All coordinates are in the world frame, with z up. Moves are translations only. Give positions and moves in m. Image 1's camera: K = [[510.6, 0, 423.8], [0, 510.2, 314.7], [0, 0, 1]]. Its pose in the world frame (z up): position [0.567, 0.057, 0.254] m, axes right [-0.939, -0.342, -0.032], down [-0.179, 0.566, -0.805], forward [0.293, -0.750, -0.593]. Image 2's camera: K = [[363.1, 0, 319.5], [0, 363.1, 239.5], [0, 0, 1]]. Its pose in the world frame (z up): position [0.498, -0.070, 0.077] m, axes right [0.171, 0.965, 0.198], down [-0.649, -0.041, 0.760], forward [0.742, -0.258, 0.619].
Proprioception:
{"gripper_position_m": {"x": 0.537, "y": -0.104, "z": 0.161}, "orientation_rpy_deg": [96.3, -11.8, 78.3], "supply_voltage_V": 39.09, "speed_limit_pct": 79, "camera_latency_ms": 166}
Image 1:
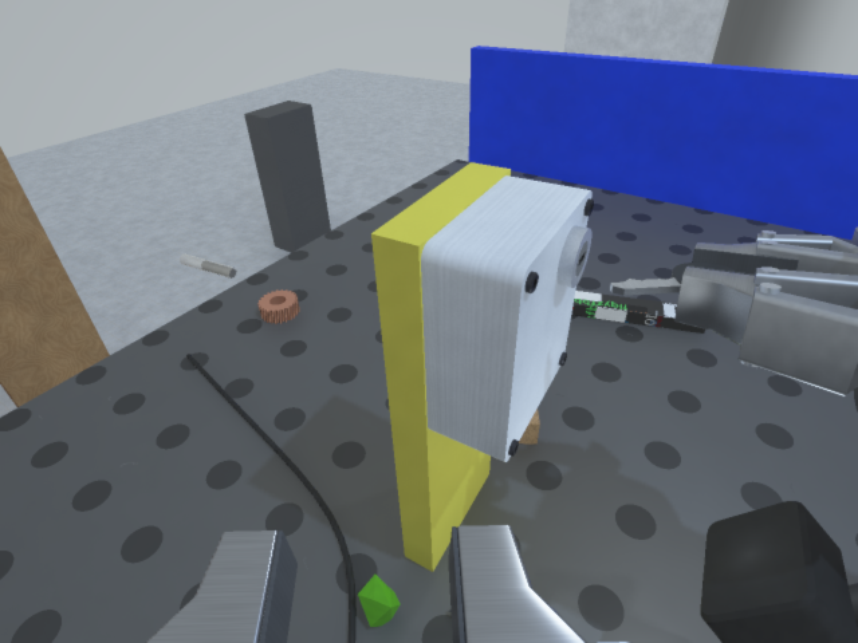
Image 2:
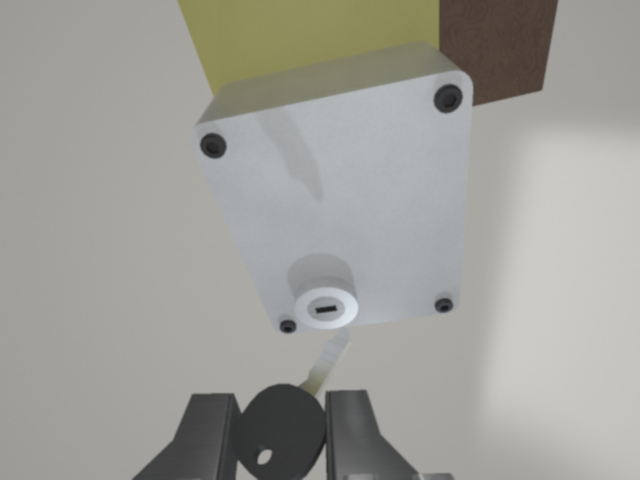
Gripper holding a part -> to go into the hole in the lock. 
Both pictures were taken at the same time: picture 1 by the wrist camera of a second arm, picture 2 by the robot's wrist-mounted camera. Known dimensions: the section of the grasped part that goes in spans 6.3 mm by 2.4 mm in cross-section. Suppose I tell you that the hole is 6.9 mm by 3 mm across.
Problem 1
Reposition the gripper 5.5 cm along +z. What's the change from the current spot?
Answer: {"x": 0.000, "y": 0.000, "z": 0.055}
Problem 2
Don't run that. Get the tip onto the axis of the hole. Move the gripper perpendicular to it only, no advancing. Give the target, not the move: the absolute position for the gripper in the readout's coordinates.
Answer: {"x": 0.536, "y": -0.110, "z": 0.165}
